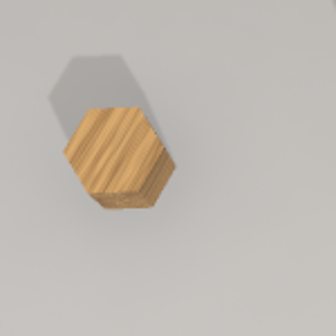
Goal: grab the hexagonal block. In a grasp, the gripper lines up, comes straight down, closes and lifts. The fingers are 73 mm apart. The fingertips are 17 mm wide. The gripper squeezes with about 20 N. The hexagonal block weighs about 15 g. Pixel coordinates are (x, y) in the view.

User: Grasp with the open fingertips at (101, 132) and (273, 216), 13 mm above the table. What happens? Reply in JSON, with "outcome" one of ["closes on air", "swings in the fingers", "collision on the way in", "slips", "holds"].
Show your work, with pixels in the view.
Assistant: Way in: a finger hits the hexagonal block at (98, 108).
Answer: {"outcome": "collision on the way in"}
